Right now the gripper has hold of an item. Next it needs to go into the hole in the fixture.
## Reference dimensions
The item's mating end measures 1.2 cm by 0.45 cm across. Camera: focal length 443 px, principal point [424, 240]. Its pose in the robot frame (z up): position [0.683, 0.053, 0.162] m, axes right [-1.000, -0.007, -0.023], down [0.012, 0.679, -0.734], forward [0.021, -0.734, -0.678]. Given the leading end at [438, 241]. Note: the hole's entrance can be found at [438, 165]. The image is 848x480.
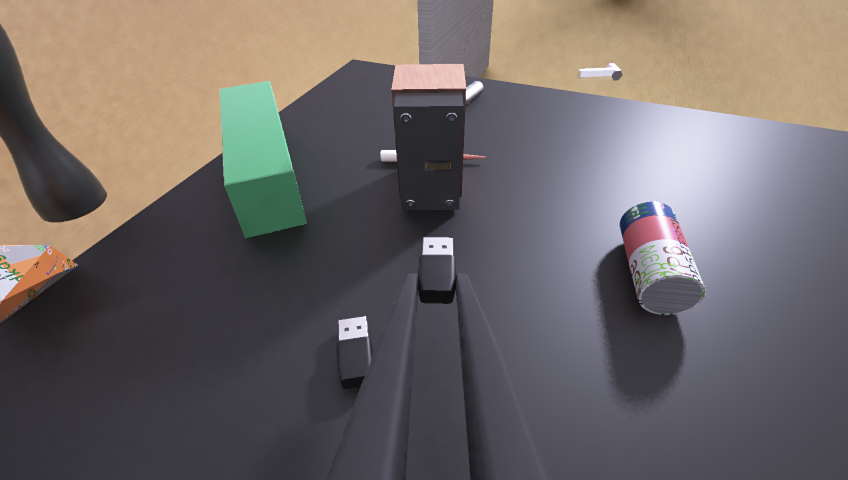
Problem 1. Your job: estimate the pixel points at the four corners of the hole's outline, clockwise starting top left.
[426, 161], [450, 161], [450, 169], [426, 169]
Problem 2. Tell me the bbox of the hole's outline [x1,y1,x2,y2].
[426, 161, 450, 169]
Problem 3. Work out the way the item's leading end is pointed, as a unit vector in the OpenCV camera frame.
[0.04, -0.67, 0.74]
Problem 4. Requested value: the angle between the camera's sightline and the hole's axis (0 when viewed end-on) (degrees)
33
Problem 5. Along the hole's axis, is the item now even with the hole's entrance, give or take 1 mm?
no
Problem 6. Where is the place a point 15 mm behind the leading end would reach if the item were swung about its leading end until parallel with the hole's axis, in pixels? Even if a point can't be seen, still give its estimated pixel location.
[438, 267]
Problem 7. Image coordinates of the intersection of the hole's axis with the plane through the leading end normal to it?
[439, 252]
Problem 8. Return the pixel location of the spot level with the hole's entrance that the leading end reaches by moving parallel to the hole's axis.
[437, 155]
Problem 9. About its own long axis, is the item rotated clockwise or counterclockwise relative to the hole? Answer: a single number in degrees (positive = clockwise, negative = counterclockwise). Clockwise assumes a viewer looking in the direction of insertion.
0
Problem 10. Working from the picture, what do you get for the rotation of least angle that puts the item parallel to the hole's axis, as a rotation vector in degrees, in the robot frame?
[-1, 0, 1]
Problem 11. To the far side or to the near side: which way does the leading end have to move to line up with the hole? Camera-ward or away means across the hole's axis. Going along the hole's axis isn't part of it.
far side
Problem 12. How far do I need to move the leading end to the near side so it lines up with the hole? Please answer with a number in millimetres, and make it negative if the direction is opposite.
-6.1
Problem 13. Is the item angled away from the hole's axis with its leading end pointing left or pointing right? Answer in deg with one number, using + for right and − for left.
+1
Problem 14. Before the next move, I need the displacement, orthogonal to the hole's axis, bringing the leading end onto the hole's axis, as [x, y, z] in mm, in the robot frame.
[-0.5, 0.0, -6.1]
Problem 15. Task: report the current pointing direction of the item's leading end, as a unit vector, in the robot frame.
[-0.04, -1.00, -0.01]
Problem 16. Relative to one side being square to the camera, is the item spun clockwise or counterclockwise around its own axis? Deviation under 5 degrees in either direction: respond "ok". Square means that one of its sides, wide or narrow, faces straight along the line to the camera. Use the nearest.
ok
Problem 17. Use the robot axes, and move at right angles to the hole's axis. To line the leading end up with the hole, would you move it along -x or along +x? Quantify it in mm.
0.5 mm -x
